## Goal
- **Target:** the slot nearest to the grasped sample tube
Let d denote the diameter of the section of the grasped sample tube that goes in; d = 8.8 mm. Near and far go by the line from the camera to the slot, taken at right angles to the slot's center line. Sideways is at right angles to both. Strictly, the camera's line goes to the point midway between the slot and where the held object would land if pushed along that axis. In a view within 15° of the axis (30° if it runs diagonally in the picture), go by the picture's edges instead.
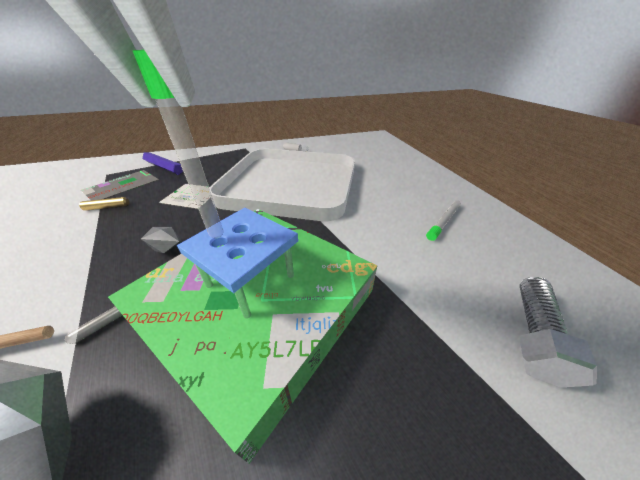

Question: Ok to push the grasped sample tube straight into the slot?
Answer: Yes. It's lined up and straight, so push it straight in.
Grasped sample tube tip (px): (217, 236)
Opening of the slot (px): (219, 241)
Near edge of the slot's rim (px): (220, 245)
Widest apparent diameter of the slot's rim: 16 px
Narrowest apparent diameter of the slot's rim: 9 px
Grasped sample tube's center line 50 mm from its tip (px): (188, 155)
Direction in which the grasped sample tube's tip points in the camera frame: [0.00, 0.76, 0.65]
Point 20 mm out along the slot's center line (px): (209, 214)
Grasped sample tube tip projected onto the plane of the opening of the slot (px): (219, 241)
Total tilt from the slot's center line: 0.1°
